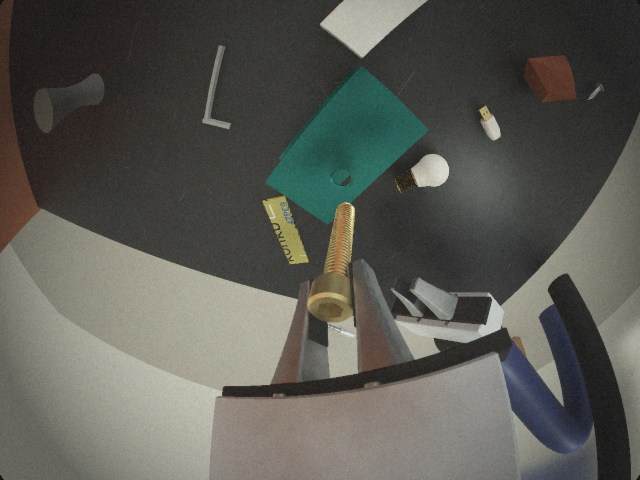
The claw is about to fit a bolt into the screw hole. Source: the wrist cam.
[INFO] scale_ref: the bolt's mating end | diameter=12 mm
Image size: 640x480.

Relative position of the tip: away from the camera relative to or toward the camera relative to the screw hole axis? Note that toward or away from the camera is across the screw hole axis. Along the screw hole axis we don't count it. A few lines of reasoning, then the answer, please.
Tip at [345, 210], screw hole at [341, 178]
Gap along the axis ≈ 24.5 mm
Pushed straight in, it lands at [345, 191]
Its miss has a component of 12.5 px away from the camera
Scale that way ≈ 1.25 px/mm
Offset = 12.5 / 1.25 = 10.0 mm
Answer: Away

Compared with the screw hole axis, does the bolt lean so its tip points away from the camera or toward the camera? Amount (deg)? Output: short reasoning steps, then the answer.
If it were straight, the bolt would be seen about 34° from end-on
It's seen about 30° from end-on
Its back end leans 34 - 30 = 4° toward the camera, so its tip points away from the camera
Answer: 4° away

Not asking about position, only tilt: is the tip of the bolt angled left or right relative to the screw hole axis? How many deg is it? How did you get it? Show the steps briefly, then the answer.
Tip at [345, 210]
50 mm back along its center line: [337, 263]
If it were straight, that would be at [346, 268]
The difference has a component of 8.5 px left
At about 2.13 px/mm, that's 8.5 / 2.13 = 4.0 mm
Its back end leans asin(4.0 / 50) = 5° that way, so its tip points right
Answer: 5° right
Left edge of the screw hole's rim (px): [332, 178]
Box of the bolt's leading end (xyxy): [336, 202, 354, 217]
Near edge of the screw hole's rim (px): [341, 170]
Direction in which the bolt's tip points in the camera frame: [0.16, -0.59, 0.79]
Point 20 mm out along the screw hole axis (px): [341, 193]
